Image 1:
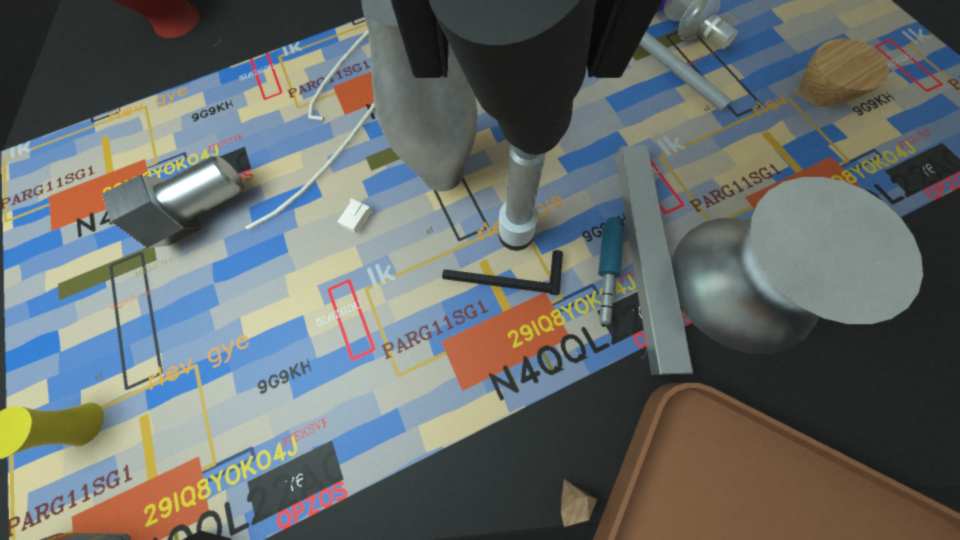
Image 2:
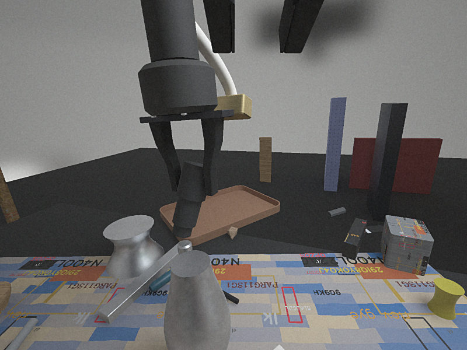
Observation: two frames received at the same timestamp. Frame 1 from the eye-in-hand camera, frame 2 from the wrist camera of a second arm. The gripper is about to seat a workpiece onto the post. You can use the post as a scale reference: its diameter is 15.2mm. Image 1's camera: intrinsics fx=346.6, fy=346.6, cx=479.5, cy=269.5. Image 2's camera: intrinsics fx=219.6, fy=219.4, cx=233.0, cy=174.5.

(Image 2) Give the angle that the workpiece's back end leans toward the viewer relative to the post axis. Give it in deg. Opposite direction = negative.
-6

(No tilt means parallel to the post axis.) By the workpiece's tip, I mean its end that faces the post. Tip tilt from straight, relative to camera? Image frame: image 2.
6° toward the camera.

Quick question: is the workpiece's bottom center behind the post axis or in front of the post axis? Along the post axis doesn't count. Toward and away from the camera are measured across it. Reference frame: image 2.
Behind

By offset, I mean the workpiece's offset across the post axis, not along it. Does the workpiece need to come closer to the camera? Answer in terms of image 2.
Yes.
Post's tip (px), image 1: (528, 147)
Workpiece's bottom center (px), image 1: (537, 128)
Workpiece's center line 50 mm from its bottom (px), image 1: (523, 47)
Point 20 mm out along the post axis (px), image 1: (533, 111)
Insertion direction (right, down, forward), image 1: [0.04, 0.31, 0.95]
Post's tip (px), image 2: (184, 243)
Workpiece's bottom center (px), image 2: (181, 233)
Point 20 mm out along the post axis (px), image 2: (182, 226)
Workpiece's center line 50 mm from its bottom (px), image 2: (193, 188)
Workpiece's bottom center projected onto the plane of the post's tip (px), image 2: (182, 242)
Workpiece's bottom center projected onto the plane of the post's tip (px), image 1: (533, 147)
